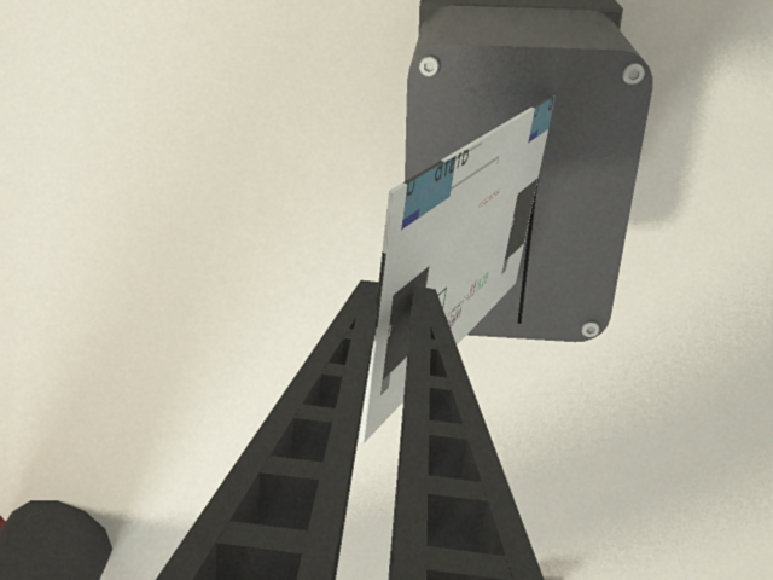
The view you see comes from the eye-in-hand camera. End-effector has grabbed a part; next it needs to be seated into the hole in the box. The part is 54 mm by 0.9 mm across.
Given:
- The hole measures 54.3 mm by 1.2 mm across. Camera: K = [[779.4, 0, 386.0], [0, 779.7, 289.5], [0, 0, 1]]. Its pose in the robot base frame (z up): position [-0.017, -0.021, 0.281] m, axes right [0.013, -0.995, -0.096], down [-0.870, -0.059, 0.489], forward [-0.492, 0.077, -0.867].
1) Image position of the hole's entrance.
(528, 242)
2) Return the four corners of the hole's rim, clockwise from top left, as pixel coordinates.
(536, 153), (541, 153), (521, 321), (517, 320)
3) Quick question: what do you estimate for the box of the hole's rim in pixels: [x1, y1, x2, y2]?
[517, 153, 541, 321]
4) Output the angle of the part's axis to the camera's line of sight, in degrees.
25 degrees
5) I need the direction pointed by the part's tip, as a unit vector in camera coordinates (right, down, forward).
[0.48, -0.38, 0.79]
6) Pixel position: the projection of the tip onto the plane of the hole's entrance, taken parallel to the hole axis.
(532, 191)
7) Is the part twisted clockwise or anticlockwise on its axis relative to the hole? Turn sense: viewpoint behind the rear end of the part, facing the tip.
Clockwise
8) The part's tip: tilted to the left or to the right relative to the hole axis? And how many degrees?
Right, 22 degrees
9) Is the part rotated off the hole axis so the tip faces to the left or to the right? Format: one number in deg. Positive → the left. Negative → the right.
-22
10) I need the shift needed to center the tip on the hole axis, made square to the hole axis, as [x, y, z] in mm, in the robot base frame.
[-15.4, -0.6, 0.0]
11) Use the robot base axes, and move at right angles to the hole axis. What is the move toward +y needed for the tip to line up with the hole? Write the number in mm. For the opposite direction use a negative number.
-0.6
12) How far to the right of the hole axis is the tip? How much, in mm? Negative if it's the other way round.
3.1
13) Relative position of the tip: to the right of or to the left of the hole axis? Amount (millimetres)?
Right, 3.1 mm
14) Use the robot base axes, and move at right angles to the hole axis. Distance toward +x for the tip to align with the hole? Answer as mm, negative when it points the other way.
-15.4
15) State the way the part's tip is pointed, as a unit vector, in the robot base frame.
[-0.05, -0.40, -0.92]
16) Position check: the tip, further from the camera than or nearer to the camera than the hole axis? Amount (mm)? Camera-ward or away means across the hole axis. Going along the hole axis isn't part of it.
Nearer, 15.1 mm
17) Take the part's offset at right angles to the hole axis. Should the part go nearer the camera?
No
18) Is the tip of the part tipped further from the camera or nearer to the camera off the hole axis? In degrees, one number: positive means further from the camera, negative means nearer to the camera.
9
